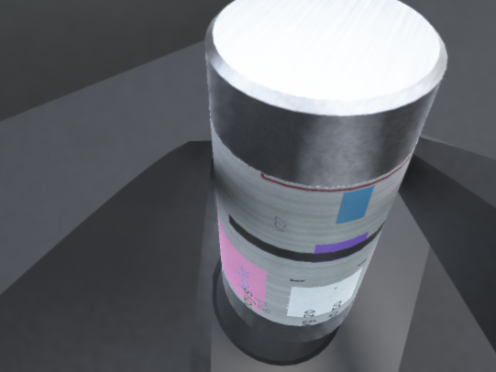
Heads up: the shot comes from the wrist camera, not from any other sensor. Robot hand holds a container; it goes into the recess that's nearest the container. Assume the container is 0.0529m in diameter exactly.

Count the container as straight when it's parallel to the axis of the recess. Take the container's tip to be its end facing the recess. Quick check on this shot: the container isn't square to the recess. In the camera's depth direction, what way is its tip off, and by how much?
Toward the camera, 7°
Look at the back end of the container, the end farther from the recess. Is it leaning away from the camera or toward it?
Away
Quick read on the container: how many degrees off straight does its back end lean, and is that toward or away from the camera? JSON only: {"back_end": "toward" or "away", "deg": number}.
{"back_end": "away", "deg": 7}
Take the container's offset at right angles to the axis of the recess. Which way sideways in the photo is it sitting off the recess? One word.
right
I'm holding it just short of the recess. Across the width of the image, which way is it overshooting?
To the right.
